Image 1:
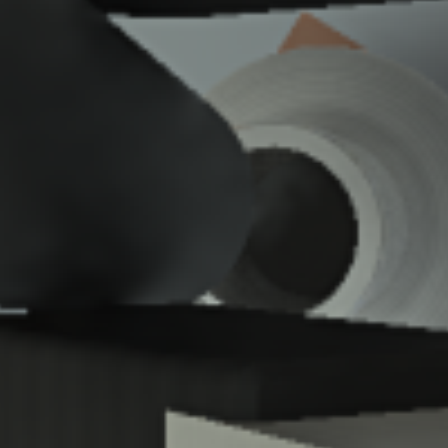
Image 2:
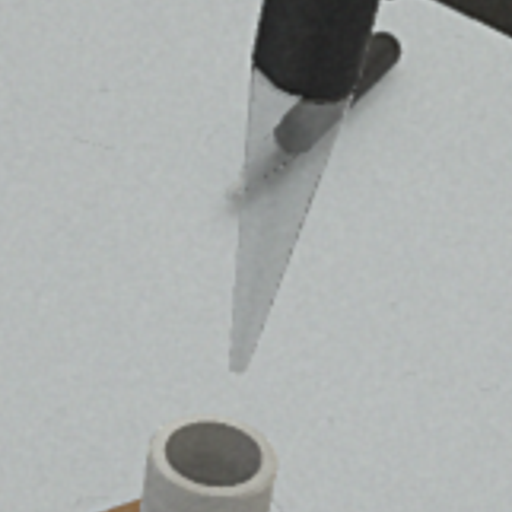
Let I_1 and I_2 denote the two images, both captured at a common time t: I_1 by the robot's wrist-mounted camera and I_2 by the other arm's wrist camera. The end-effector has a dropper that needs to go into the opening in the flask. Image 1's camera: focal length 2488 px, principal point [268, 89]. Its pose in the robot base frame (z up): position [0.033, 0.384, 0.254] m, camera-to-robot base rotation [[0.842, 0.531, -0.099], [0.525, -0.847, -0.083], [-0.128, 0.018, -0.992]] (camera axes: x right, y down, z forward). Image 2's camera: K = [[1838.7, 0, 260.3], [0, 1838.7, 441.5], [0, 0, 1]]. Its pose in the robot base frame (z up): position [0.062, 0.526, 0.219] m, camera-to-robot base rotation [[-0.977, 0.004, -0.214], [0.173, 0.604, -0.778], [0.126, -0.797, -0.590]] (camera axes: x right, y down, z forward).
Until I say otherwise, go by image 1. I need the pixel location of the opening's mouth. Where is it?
[271, 233]
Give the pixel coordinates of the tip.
[227, 236]
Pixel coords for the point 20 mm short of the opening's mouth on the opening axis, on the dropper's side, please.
[241, 237]
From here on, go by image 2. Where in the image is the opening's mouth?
[213, 453]
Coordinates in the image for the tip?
[237, 367]
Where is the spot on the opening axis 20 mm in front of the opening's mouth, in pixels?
[236, 314]
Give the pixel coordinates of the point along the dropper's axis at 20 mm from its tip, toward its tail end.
[270, 223]
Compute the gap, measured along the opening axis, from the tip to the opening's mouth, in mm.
12
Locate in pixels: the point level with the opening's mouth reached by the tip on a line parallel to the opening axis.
[224, 448]
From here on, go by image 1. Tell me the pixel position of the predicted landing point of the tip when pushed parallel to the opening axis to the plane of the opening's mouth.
[247, 233]
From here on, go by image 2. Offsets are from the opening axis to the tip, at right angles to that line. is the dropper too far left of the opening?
no
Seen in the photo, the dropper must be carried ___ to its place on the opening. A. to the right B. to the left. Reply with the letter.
B
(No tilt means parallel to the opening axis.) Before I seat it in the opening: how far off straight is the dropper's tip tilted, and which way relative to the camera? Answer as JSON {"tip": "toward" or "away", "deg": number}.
{"tip": "away", "deg": 2}
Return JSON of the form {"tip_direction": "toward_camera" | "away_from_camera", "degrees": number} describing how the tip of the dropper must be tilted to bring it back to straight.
{"tip_direction": "toward_camera", "degrees": 2}
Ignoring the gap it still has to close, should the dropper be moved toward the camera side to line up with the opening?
Yes
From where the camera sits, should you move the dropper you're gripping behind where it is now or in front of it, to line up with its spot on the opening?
In front
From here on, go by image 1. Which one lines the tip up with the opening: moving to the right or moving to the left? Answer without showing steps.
Right
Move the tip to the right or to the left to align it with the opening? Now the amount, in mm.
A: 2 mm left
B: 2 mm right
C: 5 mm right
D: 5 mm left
B
